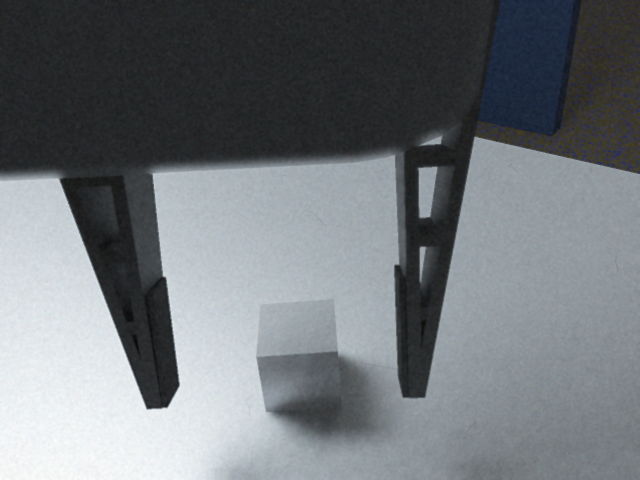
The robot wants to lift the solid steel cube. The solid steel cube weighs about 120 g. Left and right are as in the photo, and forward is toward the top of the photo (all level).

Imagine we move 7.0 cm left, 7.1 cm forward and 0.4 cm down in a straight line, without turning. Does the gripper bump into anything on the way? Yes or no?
Yes
